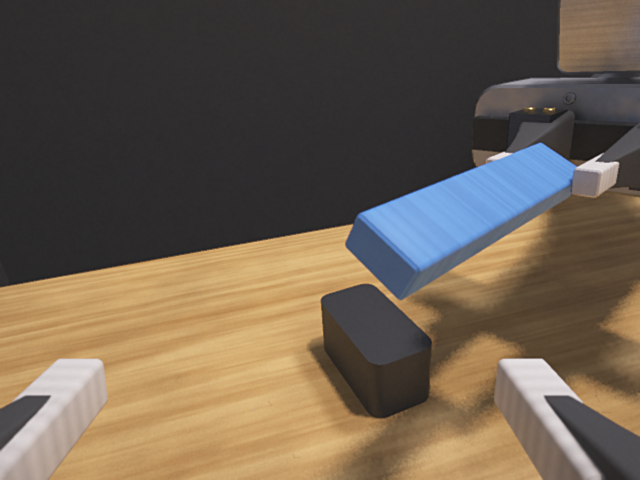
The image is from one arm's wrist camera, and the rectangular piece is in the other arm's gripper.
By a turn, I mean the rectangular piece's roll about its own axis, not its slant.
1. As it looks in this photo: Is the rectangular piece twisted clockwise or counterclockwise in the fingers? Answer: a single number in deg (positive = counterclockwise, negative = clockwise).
-29
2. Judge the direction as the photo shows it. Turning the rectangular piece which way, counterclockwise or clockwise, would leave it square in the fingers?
counterclockwise
